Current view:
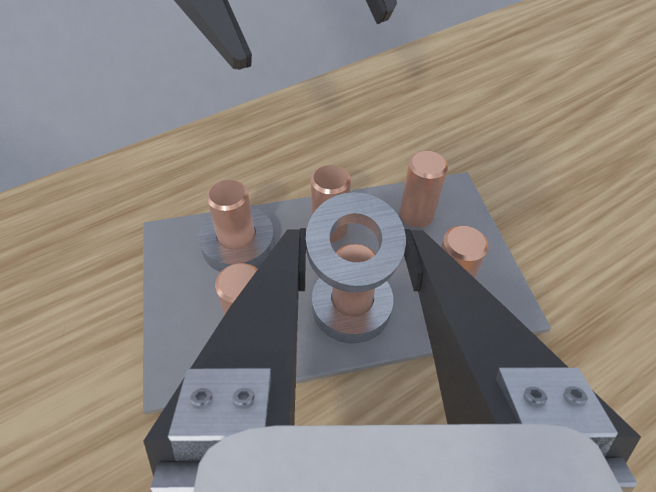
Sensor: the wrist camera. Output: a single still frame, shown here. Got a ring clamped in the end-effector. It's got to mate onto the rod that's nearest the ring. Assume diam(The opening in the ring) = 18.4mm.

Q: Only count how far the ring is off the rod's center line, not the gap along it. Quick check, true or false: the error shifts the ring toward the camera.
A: True

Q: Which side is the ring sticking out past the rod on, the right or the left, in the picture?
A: left

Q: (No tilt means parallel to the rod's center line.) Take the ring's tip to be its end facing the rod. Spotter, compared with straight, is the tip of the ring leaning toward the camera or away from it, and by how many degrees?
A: Away from the camera, 16°

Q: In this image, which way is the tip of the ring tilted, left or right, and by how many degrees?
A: Left, 3 degrees

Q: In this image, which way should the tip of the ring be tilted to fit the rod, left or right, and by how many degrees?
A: Right, 3 degrees
